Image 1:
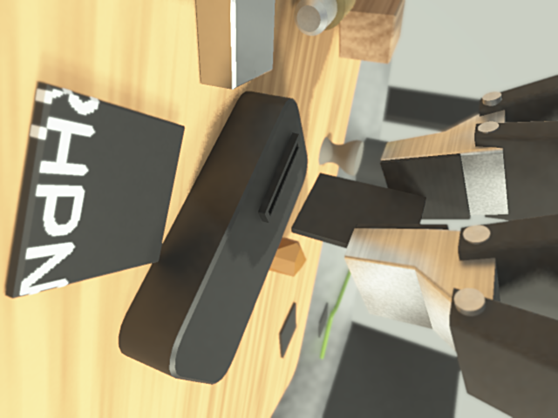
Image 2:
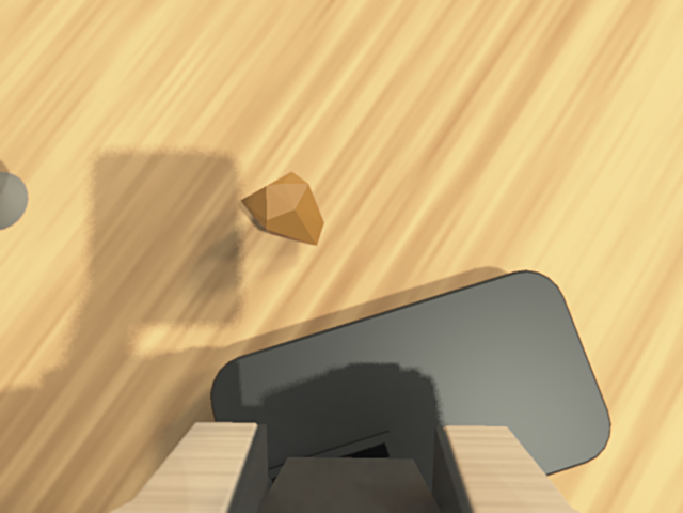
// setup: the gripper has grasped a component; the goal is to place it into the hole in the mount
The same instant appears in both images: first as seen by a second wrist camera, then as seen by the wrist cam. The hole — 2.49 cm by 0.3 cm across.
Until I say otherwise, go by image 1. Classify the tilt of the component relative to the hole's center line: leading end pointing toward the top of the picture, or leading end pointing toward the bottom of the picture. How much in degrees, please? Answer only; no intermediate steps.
0°

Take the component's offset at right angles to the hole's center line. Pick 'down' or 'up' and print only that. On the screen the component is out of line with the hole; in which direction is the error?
down

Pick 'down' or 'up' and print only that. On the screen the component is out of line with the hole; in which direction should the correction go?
up

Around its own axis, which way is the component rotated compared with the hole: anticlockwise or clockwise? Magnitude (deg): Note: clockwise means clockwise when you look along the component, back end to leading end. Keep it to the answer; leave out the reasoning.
clockwise, 17°

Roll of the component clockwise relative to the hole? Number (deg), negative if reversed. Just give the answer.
17

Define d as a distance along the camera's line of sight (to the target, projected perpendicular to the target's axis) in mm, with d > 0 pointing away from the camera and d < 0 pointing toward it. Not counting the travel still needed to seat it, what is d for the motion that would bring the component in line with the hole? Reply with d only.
0.7

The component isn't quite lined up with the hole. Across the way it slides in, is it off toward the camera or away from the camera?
toward
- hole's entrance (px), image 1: x=284, y=177
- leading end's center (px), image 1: x=306, y=200
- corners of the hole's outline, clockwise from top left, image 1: x=298, y=141, x=299, y=147, x=270, y=215, x=268, y=211
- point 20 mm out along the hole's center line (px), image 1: x=349, y=193
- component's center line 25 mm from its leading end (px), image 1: x=392, y=223
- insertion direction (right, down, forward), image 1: [-0.92, -0.25, 0.31]
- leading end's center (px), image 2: x=350, y=463
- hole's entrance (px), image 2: x=330, y=468
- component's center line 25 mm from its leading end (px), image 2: x=349, y=507
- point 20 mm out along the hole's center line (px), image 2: x=325, y=500
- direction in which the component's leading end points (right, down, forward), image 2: [0.02, 0.18, 0.98]
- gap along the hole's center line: 8.3 mm
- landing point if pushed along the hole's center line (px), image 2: x=350, y=453
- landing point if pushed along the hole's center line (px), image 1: x=279, y=194

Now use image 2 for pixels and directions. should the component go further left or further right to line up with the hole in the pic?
further left

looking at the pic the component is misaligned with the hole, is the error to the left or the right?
to the right
